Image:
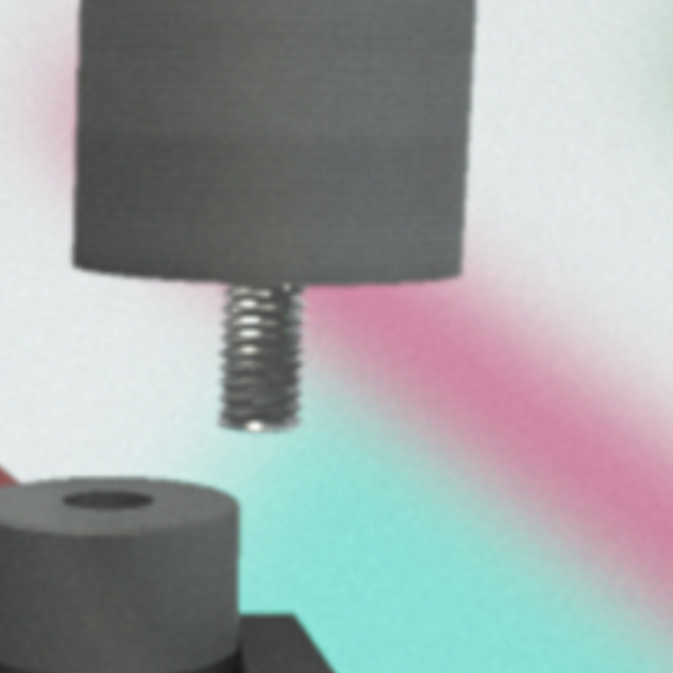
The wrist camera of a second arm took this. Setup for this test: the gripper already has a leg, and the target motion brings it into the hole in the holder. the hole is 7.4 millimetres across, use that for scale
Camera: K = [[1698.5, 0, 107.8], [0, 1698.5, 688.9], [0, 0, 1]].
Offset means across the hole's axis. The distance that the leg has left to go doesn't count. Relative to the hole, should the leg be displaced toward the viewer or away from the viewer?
Away from the viewer

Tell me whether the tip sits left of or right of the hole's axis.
right

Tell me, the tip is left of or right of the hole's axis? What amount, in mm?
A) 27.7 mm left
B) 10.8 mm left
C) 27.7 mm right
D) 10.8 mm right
D
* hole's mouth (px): (108, 500)
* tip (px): (258, 426)
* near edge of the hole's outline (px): (106, 510)
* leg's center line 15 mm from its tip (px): (268, 194)
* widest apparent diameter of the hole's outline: 93 px
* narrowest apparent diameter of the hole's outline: 19 px
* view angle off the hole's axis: 78°
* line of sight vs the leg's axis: 80°
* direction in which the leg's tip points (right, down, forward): [-0.01, 0.95, 0.32]
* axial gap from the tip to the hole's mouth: 8.6 mm
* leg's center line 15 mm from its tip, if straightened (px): (264, 194)
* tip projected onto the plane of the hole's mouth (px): (255, 549)
